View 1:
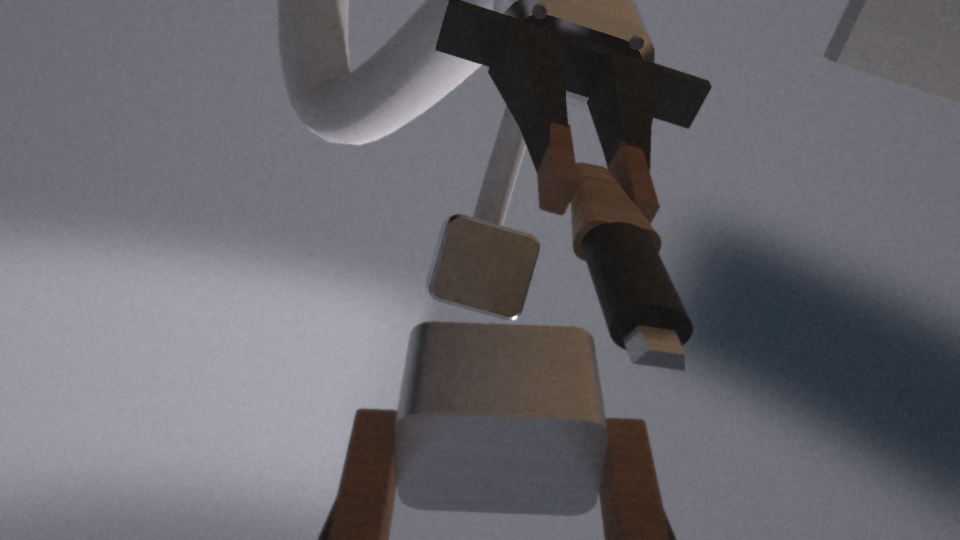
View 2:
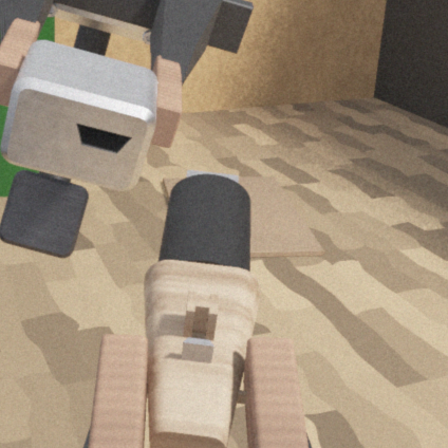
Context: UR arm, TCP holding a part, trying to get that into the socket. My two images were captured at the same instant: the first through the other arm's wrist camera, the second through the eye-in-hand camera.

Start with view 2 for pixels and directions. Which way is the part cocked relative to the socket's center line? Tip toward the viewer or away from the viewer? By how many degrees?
away, 1 degree
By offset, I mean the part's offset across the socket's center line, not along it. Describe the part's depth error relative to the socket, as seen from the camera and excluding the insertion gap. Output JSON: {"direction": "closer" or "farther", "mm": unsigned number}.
{"direction": "farther", "mm": 6.0}
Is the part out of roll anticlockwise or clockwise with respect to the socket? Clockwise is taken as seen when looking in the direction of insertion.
anticlockwise
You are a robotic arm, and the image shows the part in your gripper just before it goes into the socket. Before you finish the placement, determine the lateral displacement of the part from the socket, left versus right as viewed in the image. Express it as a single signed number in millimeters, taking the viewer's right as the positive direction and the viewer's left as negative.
+23.6 mm
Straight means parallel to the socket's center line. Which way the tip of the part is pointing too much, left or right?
It points too much to the right.
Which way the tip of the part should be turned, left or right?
It should be turned to the left.
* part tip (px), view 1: [662, 359]
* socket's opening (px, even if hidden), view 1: [528, 373]
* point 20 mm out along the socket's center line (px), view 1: [525, 303]
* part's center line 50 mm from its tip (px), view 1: [606, 217]
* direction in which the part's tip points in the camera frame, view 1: [0.06, 0.57, -0.82]
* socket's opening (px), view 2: [101, 140]
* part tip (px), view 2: [211, 180]
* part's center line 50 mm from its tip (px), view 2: [197, 336]
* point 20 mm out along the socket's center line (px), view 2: [93, 189]
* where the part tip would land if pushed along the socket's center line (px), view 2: [210, 168]
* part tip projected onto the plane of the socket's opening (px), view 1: [667, 378]
